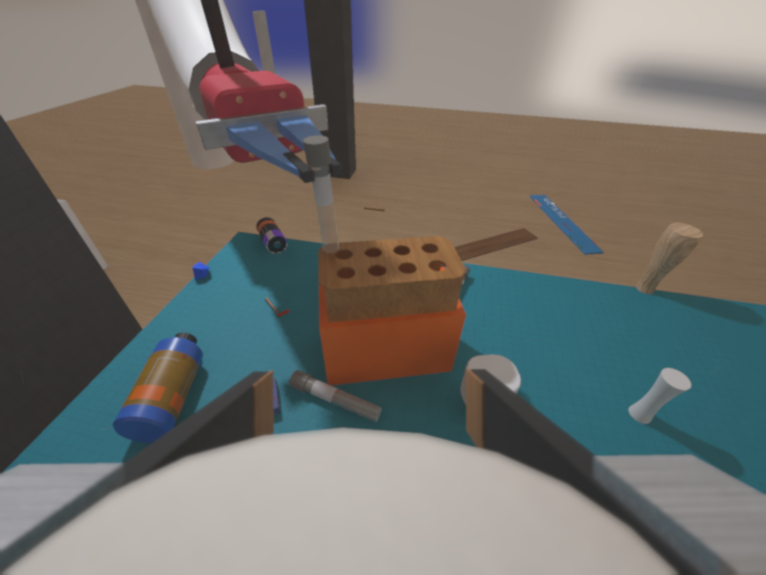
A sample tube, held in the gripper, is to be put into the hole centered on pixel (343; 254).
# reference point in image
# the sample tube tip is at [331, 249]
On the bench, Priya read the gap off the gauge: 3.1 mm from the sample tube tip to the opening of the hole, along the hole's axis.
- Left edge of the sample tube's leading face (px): [323, 250]
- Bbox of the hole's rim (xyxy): [335, 249, 352, 259]
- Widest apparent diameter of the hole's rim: 18 px
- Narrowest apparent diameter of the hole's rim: 10 px
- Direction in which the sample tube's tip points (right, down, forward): [0.01, 0.74, 0.67]
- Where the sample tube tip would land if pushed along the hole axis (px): [331, 252]
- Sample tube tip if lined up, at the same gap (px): [343, 250]
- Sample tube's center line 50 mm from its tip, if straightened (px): [324, 185]

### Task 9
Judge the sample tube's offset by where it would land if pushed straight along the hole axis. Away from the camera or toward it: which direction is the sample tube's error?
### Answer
Away from the camera.

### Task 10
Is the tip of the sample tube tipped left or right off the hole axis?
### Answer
Right

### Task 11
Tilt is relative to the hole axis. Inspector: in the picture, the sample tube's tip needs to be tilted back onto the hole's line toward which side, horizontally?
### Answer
Left
